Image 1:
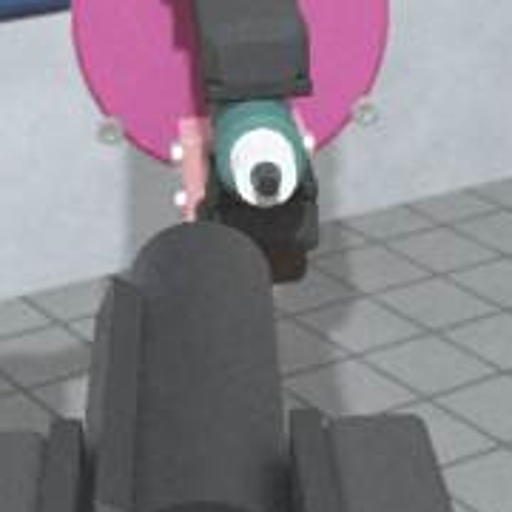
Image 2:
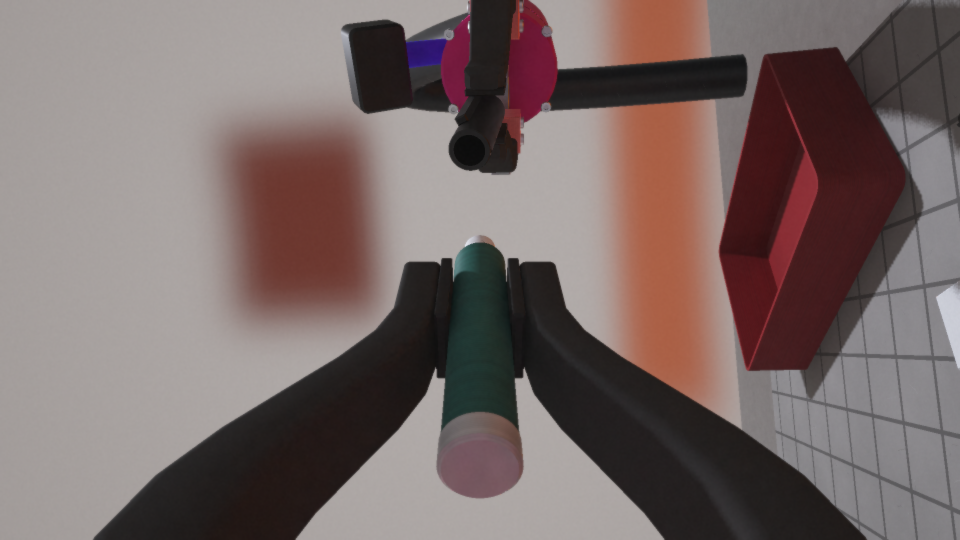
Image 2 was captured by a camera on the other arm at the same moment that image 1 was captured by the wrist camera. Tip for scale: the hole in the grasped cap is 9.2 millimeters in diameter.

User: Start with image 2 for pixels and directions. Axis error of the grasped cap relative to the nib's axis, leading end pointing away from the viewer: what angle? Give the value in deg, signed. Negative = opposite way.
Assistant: 2
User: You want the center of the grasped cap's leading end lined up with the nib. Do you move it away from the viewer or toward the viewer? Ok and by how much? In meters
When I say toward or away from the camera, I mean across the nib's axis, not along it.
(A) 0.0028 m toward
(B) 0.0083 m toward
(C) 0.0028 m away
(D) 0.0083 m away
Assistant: D
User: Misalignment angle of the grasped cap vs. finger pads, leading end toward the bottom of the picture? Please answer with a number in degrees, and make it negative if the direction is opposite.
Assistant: 1
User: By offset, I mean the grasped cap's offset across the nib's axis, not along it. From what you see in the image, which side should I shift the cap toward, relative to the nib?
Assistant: The right
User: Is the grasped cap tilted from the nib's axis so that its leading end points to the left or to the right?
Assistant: Left
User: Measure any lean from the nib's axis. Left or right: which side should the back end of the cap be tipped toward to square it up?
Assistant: Left
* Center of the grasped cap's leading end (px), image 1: [200, 286]
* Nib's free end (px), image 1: [268, 187]
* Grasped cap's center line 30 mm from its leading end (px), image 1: [201, 463]
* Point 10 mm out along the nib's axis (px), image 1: [274, 210]
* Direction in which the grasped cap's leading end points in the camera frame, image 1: [-0.02, -0.49, 0.87]
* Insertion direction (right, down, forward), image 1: [-0.04, -0.37, 0.93]
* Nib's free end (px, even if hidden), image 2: [479, 240]
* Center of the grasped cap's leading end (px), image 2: [469, 150]
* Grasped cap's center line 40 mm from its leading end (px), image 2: [485, 115]
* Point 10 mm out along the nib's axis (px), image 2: [479, 223]
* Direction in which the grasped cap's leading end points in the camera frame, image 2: [-0.13, 0.48, -0.87]
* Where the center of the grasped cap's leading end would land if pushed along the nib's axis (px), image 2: [466, 205]
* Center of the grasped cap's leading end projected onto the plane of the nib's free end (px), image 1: [190, 166]
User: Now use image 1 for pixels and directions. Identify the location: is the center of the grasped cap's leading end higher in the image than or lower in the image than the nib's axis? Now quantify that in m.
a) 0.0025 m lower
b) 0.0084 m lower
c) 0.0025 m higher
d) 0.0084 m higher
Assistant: c
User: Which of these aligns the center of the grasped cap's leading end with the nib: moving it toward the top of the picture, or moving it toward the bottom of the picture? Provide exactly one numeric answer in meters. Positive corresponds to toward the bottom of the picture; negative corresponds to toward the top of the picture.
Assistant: 0.0025
